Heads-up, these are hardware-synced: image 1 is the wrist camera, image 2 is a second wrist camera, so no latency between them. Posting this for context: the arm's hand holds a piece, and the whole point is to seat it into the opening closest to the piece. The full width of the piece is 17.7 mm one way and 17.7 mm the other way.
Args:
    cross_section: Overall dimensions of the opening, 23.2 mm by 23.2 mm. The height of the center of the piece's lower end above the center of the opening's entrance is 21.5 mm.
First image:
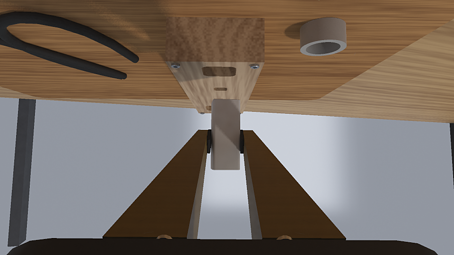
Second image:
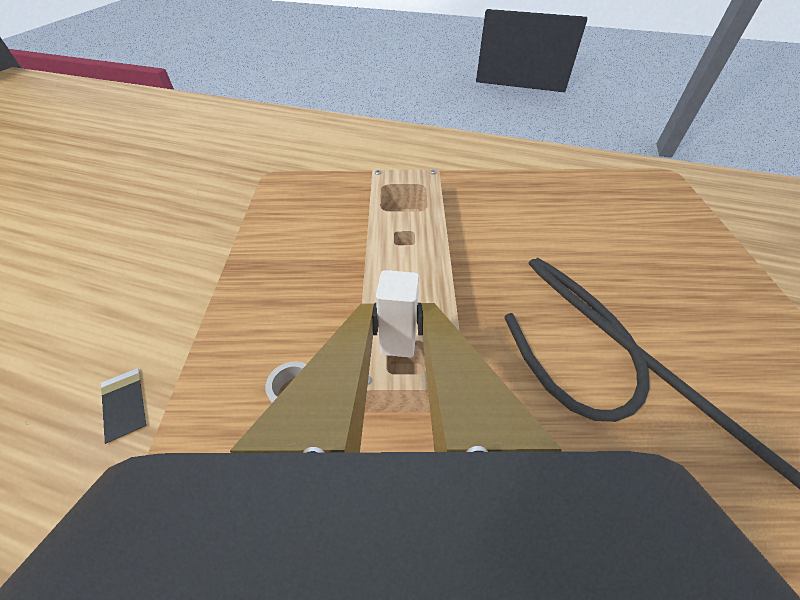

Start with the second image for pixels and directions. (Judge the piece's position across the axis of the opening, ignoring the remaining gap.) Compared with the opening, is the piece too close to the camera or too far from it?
Too close
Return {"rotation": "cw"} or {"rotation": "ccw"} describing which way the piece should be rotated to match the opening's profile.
{"rotation": "ccw"}
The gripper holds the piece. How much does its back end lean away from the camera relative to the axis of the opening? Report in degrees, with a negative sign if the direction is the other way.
0
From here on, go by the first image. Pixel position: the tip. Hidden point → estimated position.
(225, 101)
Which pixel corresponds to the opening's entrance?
(219, 71)
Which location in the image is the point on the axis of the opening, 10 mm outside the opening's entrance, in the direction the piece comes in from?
(219, 86)
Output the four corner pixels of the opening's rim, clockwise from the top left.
(201, 66), (236, 66), (235, 76), (203, 76)
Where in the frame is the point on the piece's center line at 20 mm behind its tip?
(225, 131)
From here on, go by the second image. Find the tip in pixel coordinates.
(398, 342)
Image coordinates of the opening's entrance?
(406, 356)
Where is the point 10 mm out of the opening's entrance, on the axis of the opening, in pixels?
(406, 347)
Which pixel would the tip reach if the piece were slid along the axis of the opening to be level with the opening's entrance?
(398, 363)
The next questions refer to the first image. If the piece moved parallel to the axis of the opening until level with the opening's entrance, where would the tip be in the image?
(225, 69)
